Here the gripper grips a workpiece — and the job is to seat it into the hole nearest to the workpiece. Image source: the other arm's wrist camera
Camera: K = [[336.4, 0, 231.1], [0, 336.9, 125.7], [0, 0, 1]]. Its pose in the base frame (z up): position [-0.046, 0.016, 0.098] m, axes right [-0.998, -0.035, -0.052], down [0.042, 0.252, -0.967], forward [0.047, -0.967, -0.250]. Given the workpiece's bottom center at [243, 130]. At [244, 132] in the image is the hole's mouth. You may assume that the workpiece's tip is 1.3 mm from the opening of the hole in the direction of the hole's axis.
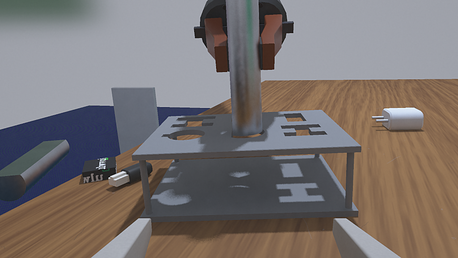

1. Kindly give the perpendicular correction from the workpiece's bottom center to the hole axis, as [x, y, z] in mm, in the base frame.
[-0.1, -0.2, 0.0]
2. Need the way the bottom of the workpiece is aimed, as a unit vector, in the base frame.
[0.00, 0.00, -1.00]
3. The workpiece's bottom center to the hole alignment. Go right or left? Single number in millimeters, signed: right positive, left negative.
0.1
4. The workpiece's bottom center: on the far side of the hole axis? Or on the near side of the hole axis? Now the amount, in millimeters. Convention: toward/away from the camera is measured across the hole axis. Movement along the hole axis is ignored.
Hard to tell from this view: somewhere between 4.0 mm to the near side and 9.0 mm to the far side. I'd look again from closer, or from another side.
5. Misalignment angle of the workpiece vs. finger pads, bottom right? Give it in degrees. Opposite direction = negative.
0.0
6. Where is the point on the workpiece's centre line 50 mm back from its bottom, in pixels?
[241, 70]
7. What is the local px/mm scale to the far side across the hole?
0.3
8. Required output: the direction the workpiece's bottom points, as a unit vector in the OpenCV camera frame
[0.05, 0.97, 0.25]
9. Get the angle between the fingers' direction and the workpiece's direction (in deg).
73.3°
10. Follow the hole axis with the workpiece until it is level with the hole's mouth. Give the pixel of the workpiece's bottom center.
[244, 132]
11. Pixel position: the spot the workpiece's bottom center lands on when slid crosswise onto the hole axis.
[244, 130]
